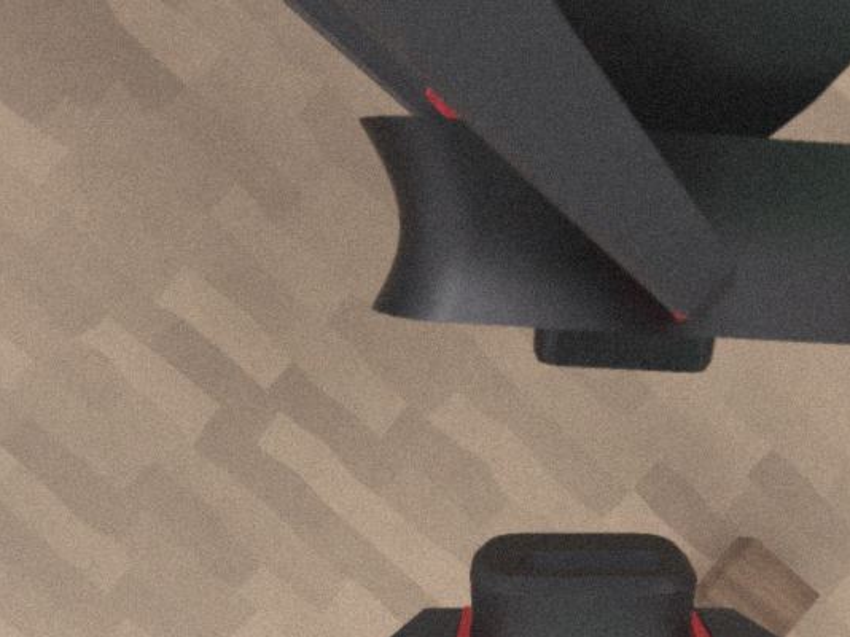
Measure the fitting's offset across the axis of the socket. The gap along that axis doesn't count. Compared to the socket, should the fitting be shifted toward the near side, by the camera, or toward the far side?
Toward the far side, 6 mm.
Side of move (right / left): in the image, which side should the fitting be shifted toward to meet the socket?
Left
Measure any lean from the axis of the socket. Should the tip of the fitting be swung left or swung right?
It should be swung right.
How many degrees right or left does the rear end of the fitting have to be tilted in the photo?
4° left.
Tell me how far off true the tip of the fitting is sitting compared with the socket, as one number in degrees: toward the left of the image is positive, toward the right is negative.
4°
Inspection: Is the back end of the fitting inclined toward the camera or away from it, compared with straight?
The back end is inclined 4° toward the camera.
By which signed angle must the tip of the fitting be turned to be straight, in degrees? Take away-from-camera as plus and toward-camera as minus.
-4°
